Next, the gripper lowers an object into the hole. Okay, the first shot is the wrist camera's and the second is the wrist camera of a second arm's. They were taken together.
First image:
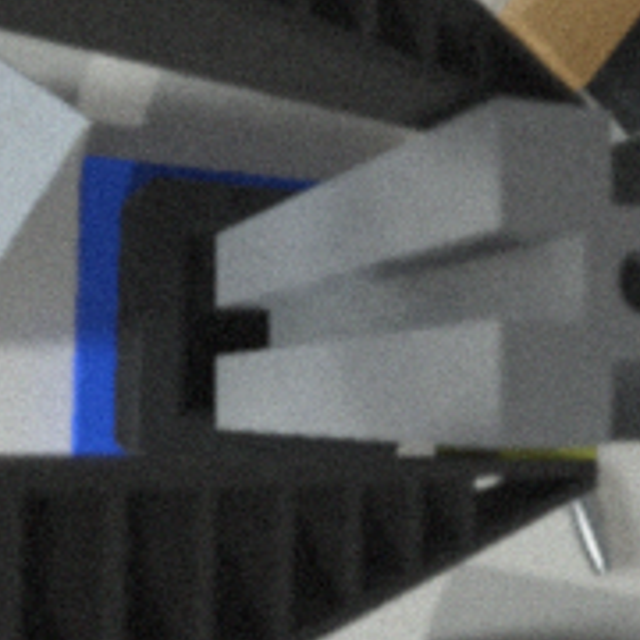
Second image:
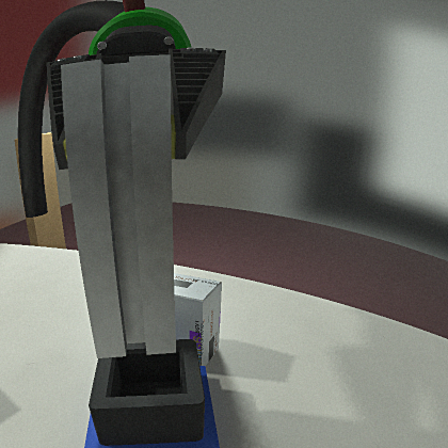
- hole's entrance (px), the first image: (277, 324)
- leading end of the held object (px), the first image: (310, 334)
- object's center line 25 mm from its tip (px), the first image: (363, 326)
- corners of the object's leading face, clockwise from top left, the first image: (217, 235), (397, 245), (397, 427), (217, 428)
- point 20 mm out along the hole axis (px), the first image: (312, 317)
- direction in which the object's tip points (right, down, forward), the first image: [-0.43, -0.02, 0.90]
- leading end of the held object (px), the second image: (136, 334)
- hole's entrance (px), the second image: (146, 369)
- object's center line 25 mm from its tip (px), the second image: (131, 278)
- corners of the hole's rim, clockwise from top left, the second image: (116, 352), (179, 348), (183, 390), (109, 394)
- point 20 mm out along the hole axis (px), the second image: (143, 331)
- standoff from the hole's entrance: 19 mm
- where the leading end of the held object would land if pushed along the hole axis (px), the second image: (140, 370)
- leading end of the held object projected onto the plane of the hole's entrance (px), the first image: (277, 339)
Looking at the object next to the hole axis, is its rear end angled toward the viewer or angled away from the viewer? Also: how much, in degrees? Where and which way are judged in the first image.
0°
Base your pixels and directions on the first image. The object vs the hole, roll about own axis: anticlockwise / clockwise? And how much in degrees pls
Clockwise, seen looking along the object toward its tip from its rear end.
2° anticlockwise
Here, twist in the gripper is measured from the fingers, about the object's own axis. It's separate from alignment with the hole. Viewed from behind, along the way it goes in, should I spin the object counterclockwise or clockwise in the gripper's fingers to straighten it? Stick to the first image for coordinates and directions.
clockwise
